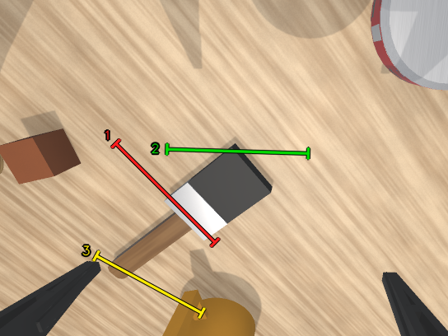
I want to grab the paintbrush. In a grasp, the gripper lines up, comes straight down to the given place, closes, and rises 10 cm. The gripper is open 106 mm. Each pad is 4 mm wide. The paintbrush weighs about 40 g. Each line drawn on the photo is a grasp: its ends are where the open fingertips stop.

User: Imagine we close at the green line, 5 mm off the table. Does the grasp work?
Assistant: No
